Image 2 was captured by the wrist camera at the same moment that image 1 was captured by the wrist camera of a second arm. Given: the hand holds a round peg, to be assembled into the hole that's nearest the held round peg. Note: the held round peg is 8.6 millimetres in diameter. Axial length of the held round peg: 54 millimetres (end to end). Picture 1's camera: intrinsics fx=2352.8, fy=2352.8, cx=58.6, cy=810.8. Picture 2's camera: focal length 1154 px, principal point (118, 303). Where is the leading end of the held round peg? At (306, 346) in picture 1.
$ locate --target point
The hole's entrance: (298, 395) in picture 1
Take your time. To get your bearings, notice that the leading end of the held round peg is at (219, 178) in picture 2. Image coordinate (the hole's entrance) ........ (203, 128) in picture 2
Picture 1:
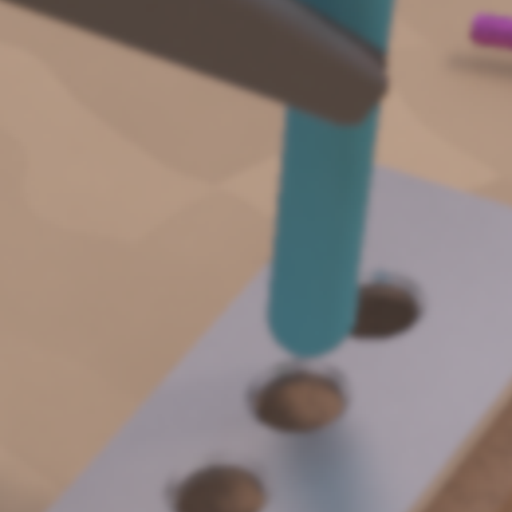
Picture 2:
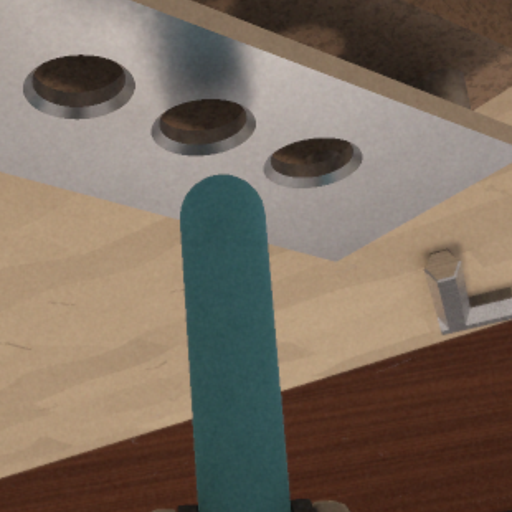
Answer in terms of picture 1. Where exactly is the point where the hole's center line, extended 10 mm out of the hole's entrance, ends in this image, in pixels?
(293, 320)
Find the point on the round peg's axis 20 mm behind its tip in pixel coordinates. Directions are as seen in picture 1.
(324, 183)
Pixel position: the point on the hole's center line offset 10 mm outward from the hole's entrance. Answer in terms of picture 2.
(211, 214)
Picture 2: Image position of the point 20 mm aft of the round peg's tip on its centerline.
(233, 369)
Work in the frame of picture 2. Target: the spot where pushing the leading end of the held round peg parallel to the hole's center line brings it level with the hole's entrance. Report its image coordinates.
(215, 133)
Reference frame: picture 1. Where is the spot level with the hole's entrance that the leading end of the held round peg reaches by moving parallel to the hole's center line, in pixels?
(308, 386)
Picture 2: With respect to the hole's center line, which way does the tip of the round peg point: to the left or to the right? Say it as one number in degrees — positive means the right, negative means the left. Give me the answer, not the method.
1.1
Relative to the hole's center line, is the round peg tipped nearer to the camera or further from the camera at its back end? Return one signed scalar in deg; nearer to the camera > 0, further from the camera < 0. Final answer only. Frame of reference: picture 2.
-7.4
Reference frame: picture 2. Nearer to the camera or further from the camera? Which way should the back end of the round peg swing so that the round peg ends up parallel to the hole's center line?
Nearer
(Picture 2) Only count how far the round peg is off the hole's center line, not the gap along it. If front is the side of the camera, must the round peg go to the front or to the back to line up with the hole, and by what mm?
To the front, 1.2 mm.
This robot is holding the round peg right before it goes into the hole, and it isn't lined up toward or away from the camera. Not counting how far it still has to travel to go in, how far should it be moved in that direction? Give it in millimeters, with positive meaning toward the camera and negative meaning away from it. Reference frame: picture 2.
+1.2 mm
